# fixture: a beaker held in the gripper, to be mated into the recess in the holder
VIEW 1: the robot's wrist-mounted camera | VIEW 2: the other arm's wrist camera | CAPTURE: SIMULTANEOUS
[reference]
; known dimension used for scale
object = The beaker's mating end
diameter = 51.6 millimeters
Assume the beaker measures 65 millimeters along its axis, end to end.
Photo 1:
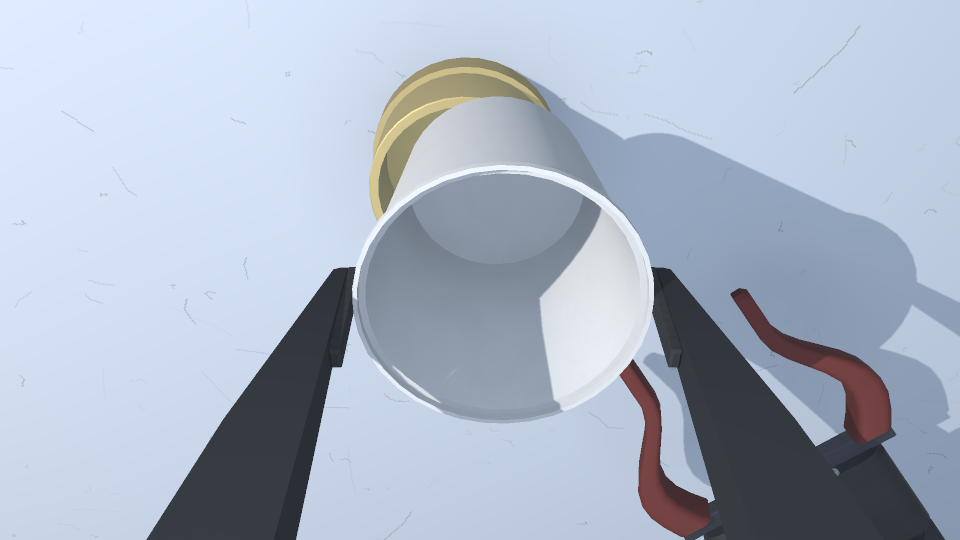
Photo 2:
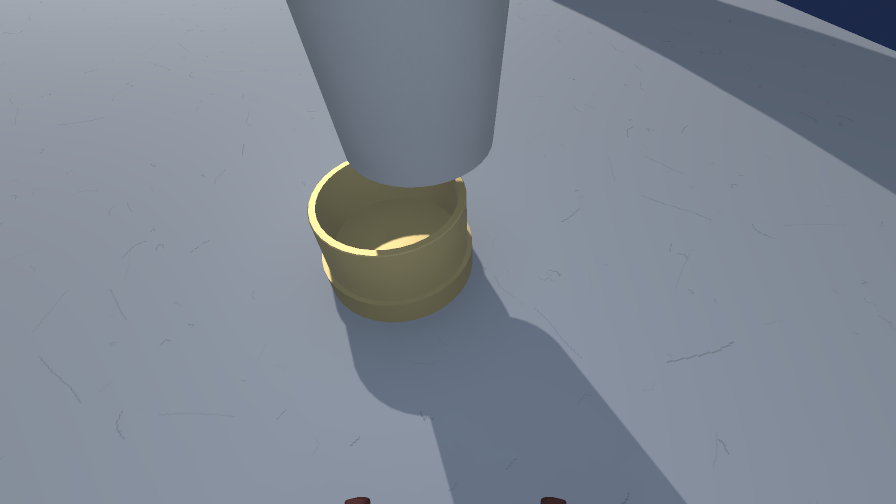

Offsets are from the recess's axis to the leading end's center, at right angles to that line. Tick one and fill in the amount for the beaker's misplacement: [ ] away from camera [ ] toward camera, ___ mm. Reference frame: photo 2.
Away from camera, 1.1 mm
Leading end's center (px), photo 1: (496, 185)
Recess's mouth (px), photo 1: (465, 192)
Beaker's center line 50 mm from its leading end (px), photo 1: (501, 271)
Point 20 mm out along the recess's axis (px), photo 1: (464, 219)
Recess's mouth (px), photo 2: (387, 195)
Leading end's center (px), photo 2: (418, 138)
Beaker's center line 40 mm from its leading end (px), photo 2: (403, 14)
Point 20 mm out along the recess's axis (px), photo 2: (377, 152)
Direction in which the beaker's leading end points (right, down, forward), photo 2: [0.04, 0.65, 0.76]
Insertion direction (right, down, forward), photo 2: [0.04, 0.65, 0.76]
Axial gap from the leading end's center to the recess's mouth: 22.6 mm
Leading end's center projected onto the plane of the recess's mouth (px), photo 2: (424, 188)
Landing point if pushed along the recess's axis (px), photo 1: (495, 157)
